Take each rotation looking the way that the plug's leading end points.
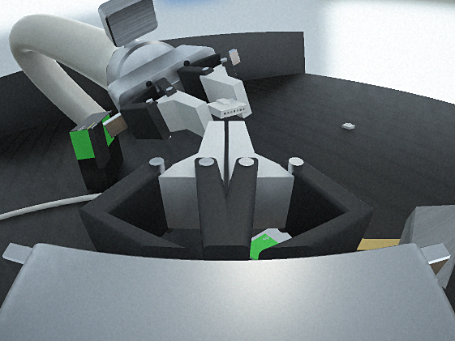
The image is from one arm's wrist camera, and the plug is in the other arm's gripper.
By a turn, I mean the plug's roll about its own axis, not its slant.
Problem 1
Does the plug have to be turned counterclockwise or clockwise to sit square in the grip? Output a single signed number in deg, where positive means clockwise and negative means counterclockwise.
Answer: 18
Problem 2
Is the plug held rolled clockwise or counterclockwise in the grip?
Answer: counterclockwise
